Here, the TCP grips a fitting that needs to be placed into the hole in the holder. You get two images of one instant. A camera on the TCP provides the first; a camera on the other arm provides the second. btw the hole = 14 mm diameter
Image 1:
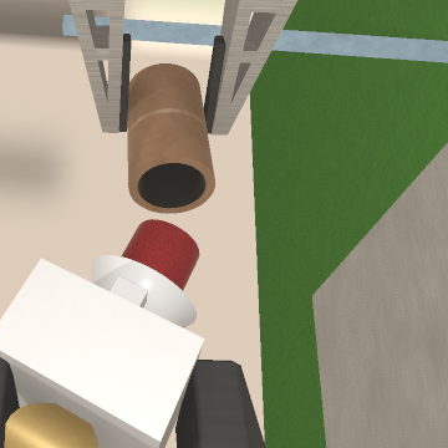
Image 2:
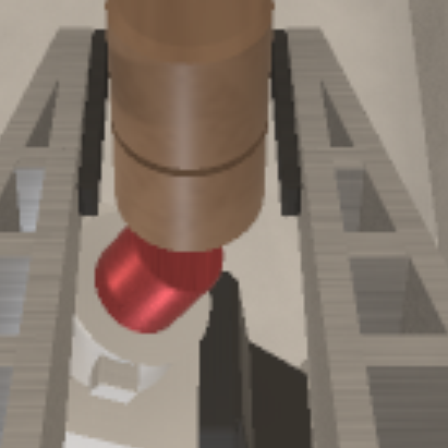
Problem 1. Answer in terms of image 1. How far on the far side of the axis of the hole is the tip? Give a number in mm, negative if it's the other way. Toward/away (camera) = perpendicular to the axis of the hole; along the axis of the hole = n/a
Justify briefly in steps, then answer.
Image 1: tip at (169, 240), hole at (171, 186)
Image 2: tip at (180, 243), hole at (189, 189)
Let g be the gap along the axis, d the offset away from image 1's camera, and s the offset to the right in image 1
s ≈ -1.4 mm
In image 1 it looks 10.2 mm out along the axis: 0.75 g + 0.66 d = 10.2
In image 2 it looks 6.6 mm out along the axis: 0.63 g - 0.77 d + 0.11 s = 6.6
Solving: g = 12.4 mm, d = 1.4 mm
So: 1.4

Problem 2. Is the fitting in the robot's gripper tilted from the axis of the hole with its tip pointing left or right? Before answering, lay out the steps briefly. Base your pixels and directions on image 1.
Tip at (169, 240)
30 mm back along its center line: (94, 382)
If it were straight, that would be at (181, 398)
The difference has a component of 87.3 px left
At about 6.25 px/mm, that's 87.3 / 6.25 = 14.0 mm
Its rear end leans asin(14.0 / 30) = 28° that way, so its tip points right
So: right

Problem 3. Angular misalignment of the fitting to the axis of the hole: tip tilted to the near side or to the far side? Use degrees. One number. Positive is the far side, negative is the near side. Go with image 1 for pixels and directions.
-3

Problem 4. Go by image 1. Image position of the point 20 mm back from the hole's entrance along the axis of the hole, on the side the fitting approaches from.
(179, 269)

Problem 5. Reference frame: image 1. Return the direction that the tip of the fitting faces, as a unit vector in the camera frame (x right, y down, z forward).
[0.48, -0.70, 0.53]

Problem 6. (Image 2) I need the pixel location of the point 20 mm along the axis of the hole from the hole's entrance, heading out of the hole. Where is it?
(189, 290)

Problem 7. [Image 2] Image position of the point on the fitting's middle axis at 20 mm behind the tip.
(113, 311)

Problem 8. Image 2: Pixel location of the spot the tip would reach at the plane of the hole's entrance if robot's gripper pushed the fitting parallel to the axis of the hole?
(180, 178)

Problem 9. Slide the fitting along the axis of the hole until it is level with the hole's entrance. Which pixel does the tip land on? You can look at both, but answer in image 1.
(165, 191)

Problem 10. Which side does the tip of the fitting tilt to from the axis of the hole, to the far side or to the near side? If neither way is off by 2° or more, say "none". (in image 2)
near side

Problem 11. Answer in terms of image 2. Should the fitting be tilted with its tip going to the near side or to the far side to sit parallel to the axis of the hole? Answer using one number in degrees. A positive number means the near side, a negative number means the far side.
-8
